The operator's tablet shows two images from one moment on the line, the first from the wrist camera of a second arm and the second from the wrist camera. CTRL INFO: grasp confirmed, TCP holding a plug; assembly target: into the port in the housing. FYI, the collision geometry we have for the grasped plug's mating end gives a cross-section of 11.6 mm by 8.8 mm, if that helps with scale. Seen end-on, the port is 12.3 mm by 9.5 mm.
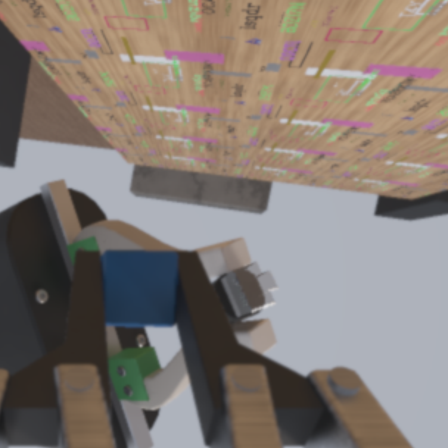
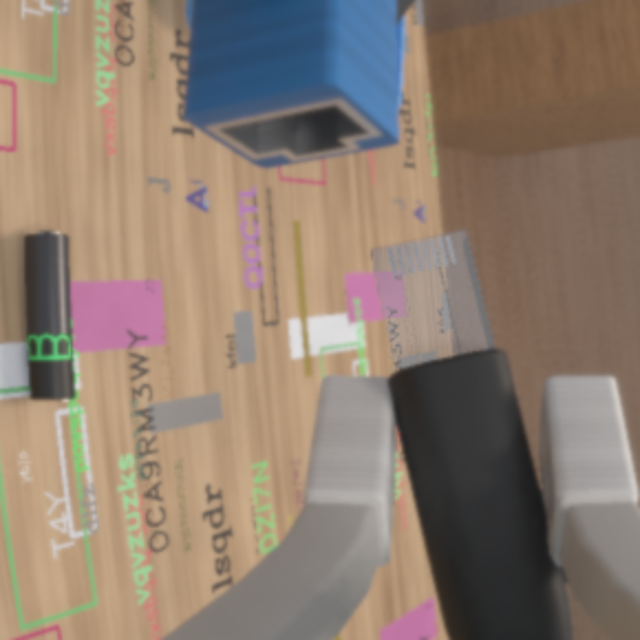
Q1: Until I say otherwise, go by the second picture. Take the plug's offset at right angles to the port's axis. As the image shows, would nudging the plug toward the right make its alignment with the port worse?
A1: Yes
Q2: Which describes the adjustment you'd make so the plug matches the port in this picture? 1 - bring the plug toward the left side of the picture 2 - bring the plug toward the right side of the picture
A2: 1
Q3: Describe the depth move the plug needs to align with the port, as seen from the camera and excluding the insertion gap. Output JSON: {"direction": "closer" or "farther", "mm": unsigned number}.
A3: {"direction": "closer", "mm": 29.1}
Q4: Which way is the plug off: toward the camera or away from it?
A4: Away from the camera, 29.1 mm.
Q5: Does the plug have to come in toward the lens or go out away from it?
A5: in
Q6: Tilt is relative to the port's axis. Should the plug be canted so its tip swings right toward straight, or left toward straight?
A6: Right
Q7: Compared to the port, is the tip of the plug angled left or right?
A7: Left.
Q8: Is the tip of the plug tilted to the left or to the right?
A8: The tip is tilted to the left.
